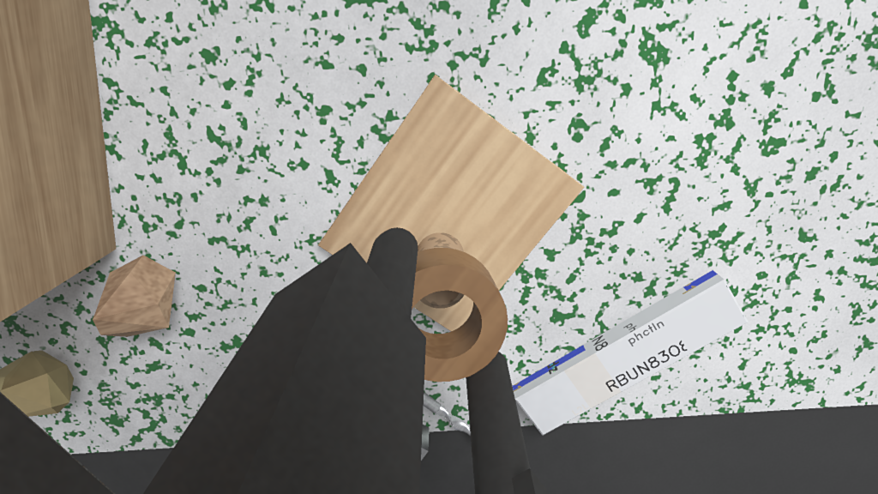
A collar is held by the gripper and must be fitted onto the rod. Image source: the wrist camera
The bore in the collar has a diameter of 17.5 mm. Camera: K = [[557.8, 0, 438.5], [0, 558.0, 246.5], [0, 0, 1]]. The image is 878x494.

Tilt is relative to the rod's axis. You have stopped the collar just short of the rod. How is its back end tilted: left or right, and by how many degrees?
Right, 5°
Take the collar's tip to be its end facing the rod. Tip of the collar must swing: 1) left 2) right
2
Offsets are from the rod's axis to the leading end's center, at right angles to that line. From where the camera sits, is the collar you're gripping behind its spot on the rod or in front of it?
Behind
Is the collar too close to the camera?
No.
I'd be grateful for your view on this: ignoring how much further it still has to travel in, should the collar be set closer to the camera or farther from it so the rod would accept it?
closer
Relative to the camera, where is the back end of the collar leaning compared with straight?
Toward the camera
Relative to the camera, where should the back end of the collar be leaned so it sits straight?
Away from the camera
